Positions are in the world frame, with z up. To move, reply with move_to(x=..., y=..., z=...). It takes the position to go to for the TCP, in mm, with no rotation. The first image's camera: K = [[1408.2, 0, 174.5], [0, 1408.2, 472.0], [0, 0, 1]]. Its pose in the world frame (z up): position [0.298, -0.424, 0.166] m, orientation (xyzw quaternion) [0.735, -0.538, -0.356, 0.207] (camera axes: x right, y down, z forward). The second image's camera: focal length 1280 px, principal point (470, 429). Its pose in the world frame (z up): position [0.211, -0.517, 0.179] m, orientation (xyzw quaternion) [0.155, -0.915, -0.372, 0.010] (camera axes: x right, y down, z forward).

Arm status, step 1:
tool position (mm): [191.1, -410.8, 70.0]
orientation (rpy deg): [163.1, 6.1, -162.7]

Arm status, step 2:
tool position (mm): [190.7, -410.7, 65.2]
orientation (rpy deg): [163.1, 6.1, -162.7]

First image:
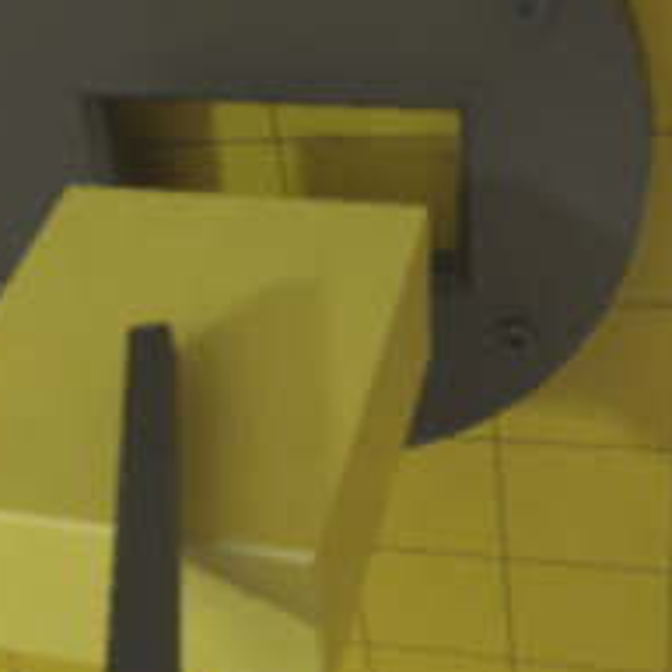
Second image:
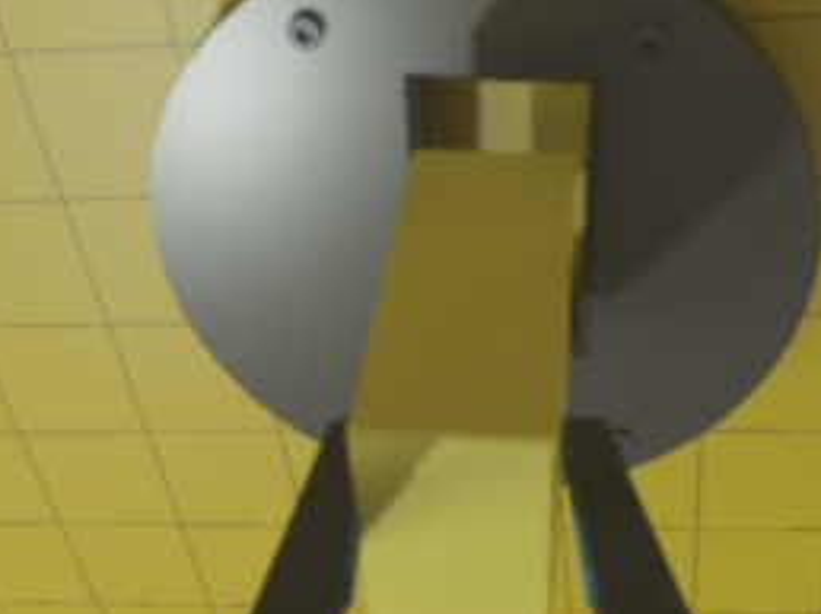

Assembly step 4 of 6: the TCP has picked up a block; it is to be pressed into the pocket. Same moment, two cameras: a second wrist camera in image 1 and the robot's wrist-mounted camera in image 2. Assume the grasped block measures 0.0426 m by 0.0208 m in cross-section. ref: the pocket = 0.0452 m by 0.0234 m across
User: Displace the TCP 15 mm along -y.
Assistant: move_to(x=190.7, y=-425.7, z=65.2)
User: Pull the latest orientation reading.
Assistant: [163.1, 6.1, -162.7]
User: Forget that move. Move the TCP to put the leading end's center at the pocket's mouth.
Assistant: move_to(x=190.5, y=-409.7, z=49.9)
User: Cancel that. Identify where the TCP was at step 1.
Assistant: [191.1, -410.8, 70.0]
